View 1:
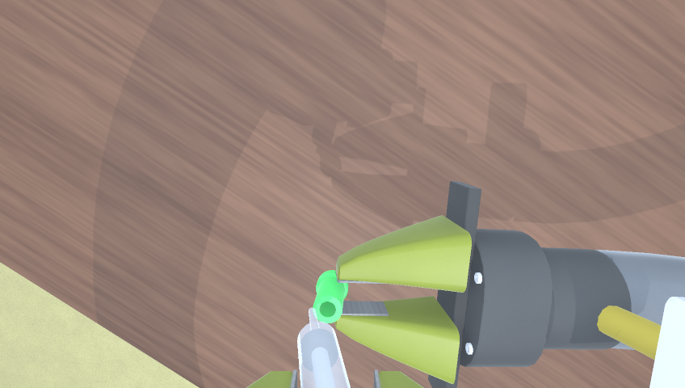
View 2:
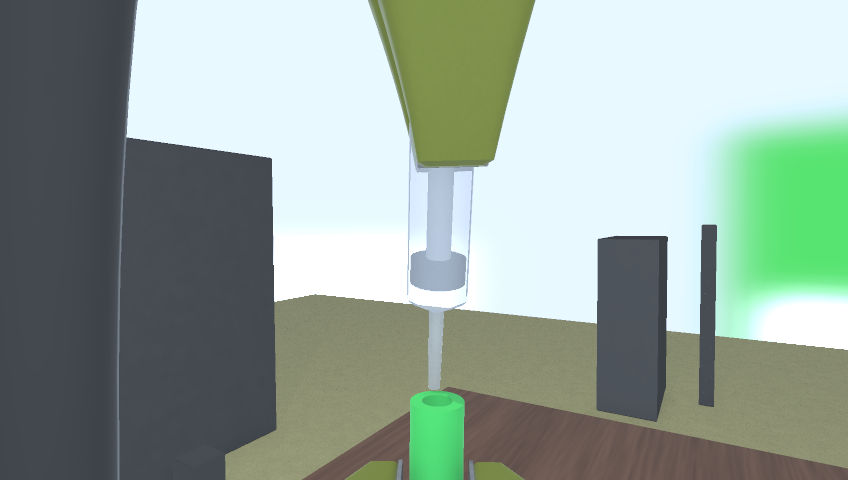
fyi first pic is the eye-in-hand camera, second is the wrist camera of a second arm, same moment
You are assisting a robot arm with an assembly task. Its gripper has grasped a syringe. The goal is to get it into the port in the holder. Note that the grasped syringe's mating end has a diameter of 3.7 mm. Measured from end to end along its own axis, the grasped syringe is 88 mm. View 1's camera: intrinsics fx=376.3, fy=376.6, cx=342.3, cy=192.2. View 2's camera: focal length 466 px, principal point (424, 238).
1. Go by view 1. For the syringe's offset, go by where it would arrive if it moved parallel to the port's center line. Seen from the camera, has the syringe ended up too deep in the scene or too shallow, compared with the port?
Too deep
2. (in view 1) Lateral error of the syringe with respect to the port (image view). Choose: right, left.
Left
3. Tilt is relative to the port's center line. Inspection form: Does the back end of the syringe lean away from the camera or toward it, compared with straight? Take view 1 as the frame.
The back end leans 3° toward the camera.
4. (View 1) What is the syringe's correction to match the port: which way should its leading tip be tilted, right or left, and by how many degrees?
Right, 12 degrees
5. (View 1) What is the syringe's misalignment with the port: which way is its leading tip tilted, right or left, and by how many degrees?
Left, 12 degrees
